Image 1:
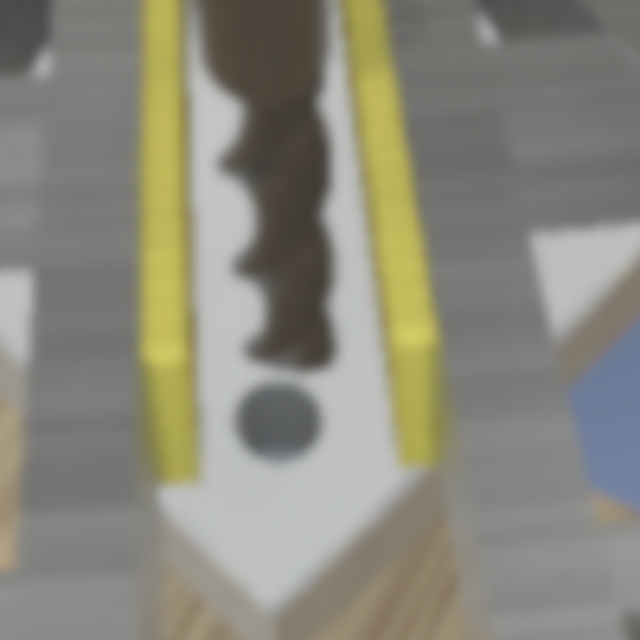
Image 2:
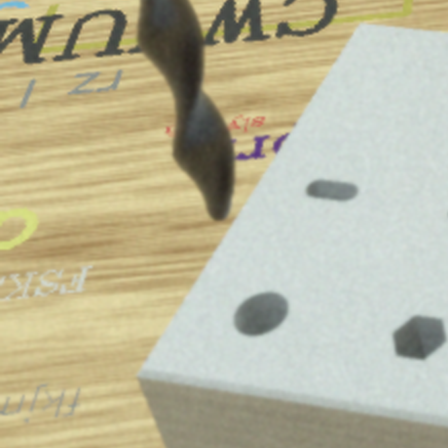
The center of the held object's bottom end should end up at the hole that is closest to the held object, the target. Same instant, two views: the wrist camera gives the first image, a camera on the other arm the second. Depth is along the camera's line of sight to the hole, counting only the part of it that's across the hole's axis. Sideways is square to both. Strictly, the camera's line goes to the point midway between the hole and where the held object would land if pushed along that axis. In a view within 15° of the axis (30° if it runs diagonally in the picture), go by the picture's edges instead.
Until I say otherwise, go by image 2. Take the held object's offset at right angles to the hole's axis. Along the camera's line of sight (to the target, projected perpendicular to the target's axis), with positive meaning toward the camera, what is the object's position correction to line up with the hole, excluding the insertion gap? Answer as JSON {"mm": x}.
{"mm": -1.0}

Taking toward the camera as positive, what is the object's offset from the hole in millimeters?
1.0 mm

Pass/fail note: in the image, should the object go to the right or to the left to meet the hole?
To the right

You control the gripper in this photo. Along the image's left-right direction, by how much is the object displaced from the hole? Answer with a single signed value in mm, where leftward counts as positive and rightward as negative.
+0.6 mm
